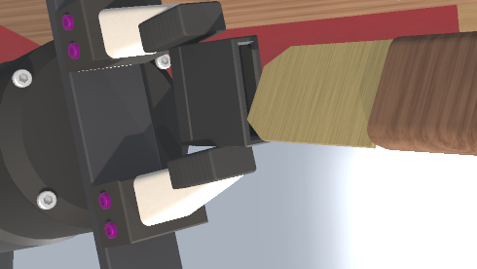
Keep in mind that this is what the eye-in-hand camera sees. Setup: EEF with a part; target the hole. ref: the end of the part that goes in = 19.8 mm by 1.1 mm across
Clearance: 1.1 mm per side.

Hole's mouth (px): [252, 90]
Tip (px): [256, 93]
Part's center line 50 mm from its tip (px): [420, 92]
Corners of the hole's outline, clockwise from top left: [239, 44], [252, 43], [264, 135], [252, 138]
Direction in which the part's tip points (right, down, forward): [-0.69, 0.03, 0.72]
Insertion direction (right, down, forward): [-0.66, 0.06, 0.75]
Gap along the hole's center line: 25 mm
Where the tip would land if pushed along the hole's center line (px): [199, 96]
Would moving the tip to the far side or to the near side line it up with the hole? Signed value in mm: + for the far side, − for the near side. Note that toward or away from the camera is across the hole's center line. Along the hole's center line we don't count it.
14
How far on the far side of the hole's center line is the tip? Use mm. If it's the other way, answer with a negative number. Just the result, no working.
-14
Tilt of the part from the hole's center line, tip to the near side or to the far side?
Near side
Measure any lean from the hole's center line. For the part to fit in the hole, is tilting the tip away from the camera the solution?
Yes
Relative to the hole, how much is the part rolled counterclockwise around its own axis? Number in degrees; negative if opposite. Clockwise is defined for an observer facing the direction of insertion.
-28
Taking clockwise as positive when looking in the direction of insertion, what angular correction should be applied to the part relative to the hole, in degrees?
-28°
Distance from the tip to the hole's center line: 14 mm
